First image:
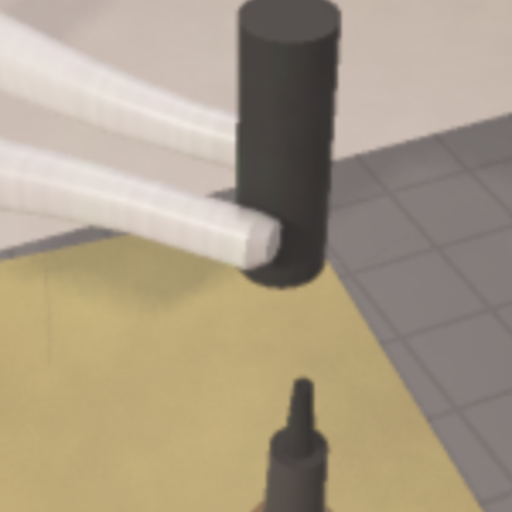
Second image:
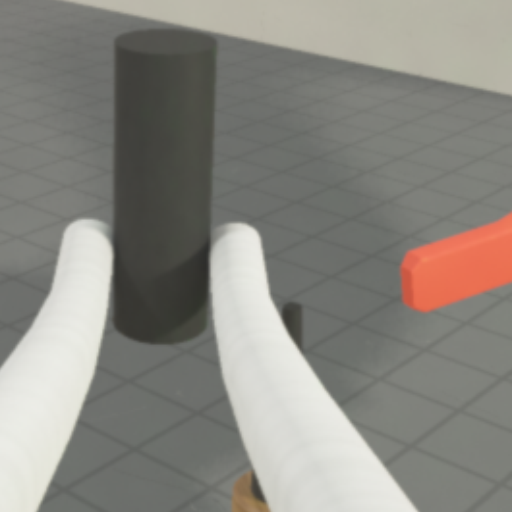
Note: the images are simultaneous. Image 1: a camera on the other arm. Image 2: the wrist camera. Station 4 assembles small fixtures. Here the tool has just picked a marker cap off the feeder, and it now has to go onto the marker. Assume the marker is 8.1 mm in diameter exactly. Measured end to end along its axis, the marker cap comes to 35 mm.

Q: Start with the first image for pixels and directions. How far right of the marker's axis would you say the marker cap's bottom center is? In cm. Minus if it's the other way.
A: -0.4

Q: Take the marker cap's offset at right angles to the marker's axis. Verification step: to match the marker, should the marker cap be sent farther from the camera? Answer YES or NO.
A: NO

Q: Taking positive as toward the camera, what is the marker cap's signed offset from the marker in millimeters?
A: -19 mm
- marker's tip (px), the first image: (303, 384)
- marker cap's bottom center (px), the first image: (280, 261)
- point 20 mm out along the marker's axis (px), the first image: (313, 254)
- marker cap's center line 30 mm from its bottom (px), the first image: (288, 55)
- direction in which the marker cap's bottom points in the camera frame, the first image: [0.01, 0.74, 0.67]
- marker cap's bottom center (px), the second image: (160, 323)
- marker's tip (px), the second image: (292, 306)
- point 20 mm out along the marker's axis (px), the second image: (301, 158)
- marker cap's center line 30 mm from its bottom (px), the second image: (164, 83)
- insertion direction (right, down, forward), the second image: [-0.02, 0.94, 0.33]
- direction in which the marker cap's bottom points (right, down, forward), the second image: [-0.01, 0.94, 0.34]
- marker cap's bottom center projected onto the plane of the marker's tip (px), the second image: (159, 339)
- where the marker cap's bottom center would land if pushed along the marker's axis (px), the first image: (279, 273)
